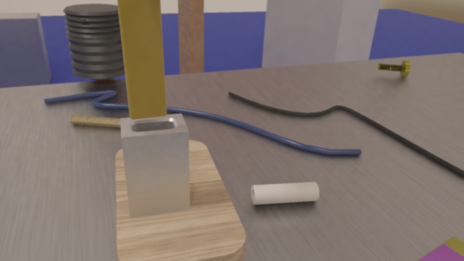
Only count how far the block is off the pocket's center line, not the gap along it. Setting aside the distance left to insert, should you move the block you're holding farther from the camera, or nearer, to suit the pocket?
Farther

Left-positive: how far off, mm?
2.0 mm

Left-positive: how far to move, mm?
-2.0 mm

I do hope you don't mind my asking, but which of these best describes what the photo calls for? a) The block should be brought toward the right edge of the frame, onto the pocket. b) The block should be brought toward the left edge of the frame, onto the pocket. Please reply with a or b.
a
